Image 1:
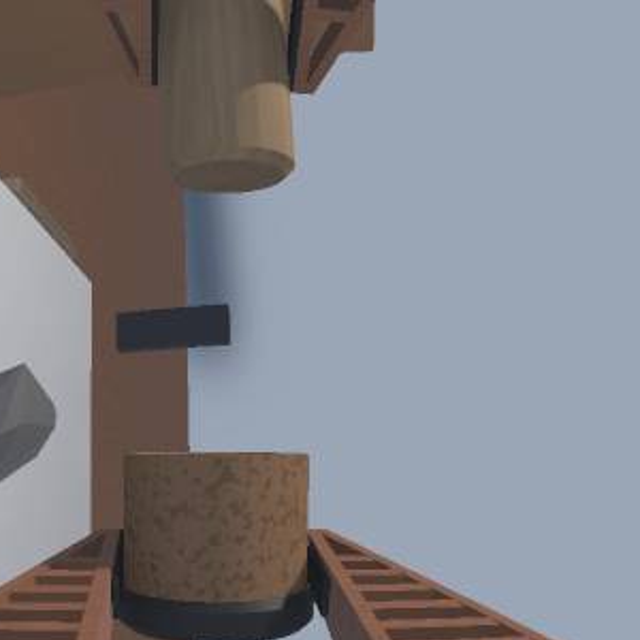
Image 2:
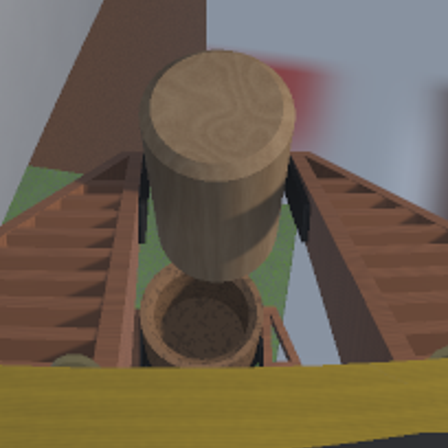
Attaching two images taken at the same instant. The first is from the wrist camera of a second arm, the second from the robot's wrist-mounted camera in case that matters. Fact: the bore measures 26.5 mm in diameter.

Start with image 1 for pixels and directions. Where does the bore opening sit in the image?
(216, 453)

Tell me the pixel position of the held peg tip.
(228, 177)

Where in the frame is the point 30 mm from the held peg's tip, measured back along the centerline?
(221, 42)

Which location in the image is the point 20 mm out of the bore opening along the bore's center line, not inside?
(216, 345)

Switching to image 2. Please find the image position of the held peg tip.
(217, 229)

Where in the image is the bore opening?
(201, 311)

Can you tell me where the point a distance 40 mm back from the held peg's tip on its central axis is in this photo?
(217, 133)

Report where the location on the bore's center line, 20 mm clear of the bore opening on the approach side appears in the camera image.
(202, 284)

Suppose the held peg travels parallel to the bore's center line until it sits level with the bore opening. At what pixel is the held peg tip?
(211, 313)

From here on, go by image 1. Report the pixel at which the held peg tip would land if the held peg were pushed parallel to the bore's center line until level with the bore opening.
(230, 453)

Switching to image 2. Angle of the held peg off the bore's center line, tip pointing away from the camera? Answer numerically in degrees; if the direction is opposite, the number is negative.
2

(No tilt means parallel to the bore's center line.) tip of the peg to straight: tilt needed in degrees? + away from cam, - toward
-2°

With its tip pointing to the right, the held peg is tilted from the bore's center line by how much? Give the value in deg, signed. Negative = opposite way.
2

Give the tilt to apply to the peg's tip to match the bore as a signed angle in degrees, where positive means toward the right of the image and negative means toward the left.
-2°

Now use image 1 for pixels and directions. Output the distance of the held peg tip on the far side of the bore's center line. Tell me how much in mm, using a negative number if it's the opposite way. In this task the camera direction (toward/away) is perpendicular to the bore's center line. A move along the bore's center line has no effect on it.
-0.4

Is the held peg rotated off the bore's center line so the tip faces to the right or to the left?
right
